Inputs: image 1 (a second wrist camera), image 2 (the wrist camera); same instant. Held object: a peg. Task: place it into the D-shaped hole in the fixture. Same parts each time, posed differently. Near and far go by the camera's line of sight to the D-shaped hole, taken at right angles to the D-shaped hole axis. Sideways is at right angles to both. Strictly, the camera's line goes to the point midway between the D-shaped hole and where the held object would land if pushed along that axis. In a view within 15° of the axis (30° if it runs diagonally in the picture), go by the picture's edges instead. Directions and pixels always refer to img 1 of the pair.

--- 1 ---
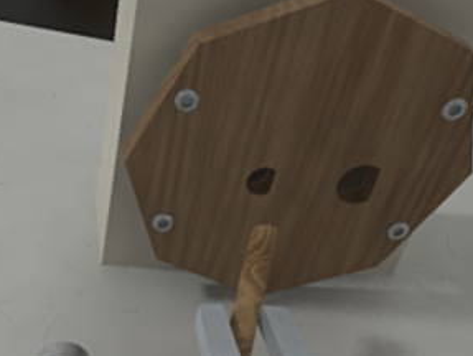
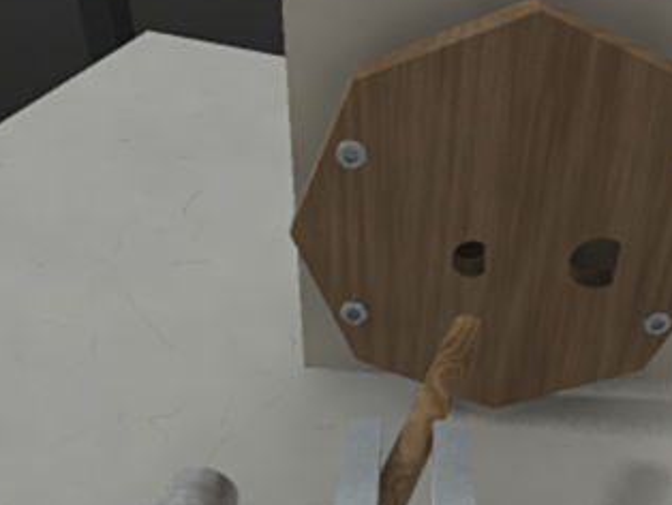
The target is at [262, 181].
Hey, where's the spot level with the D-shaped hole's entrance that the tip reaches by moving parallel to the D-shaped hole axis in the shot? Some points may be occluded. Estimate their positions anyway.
[255, 205]

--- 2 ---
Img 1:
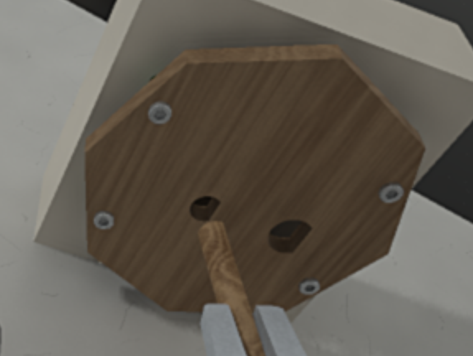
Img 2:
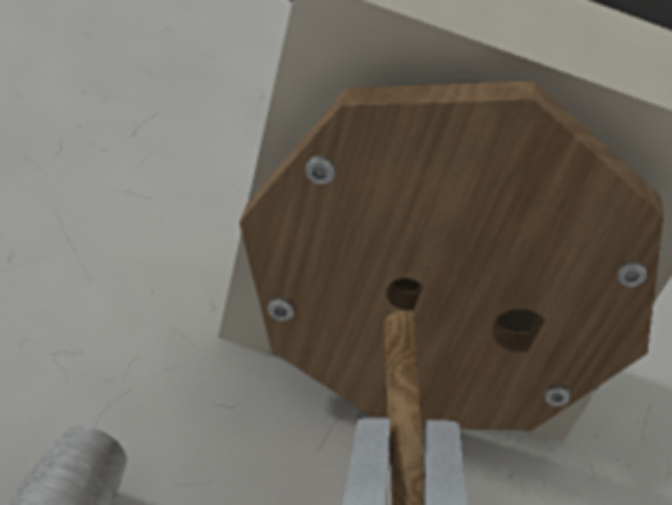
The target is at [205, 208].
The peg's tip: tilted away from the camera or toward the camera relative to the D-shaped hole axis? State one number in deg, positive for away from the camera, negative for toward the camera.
-6
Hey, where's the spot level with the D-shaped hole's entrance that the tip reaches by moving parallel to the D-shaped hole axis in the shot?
[209, 203]

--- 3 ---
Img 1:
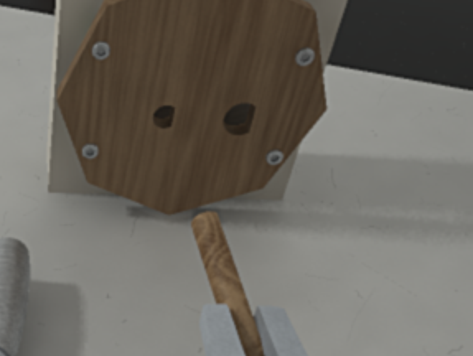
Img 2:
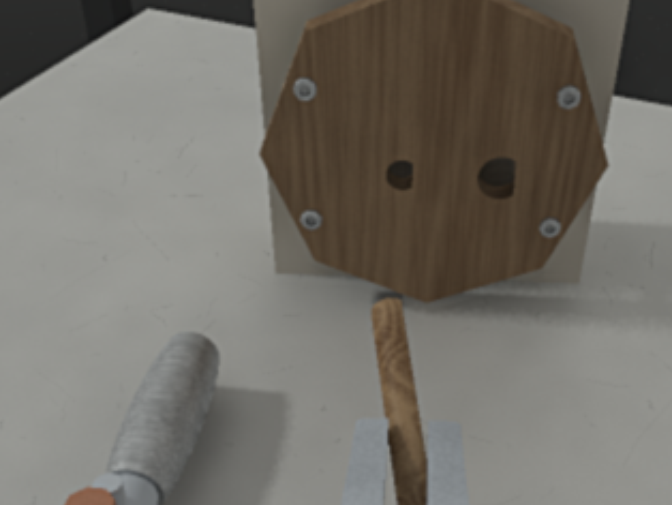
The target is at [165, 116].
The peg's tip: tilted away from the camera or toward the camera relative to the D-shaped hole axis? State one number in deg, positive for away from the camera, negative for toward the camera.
-16
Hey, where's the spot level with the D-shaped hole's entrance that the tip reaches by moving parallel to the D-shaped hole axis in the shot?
[169, 84]

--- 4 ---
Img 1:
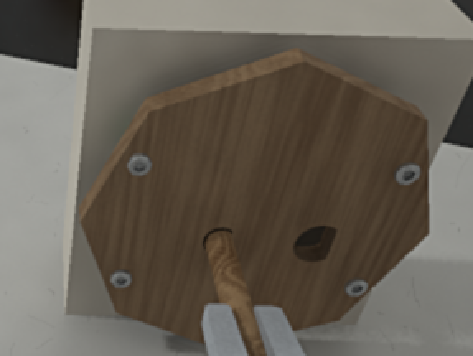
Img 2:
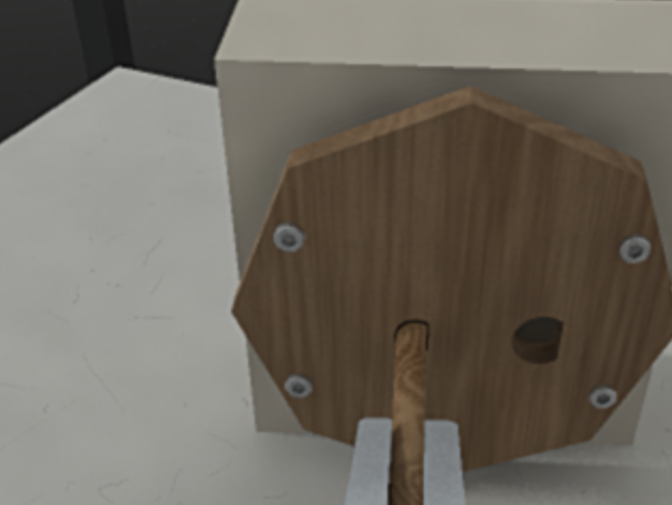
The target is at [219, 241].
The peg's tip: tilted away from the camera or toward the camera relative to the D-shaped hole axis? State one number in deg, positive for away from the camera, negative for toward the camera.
0
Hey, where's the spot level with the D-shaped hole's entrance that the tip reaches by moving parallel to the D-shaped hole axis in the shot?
[219, 241]

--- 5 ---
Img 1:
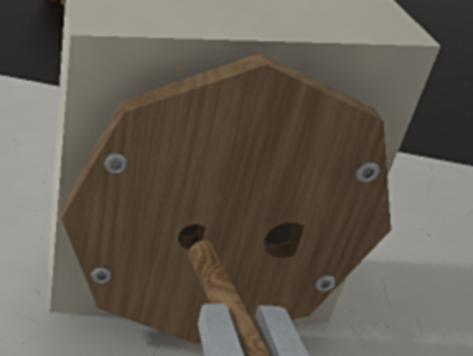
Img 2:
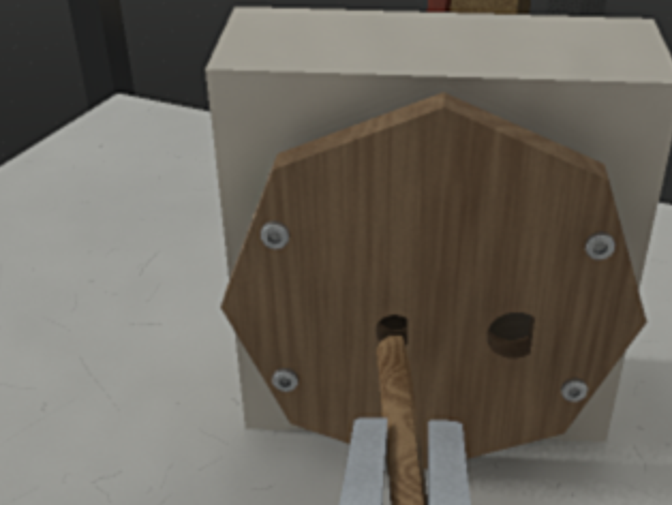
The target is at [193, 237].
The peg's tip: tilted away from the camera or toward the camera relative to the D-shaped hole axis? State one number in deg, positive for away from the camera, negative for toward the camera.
2
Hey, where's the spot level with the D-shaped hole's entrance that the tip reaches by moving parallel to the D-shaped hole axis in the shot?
[196, 230]

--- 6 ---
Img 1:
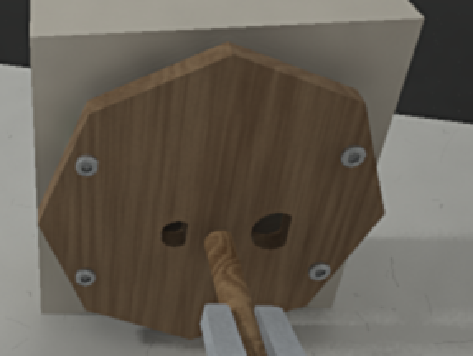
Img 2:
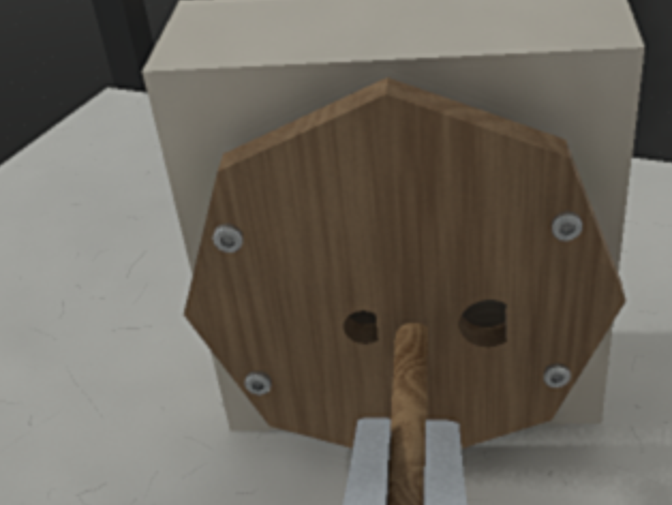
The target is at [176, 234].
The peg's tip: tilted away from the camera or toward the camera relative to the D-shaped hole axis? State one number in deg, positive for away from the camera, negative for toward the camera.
0
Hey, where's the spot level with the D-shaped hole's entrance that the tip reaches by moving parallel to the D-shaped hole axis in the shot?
[216, 232]
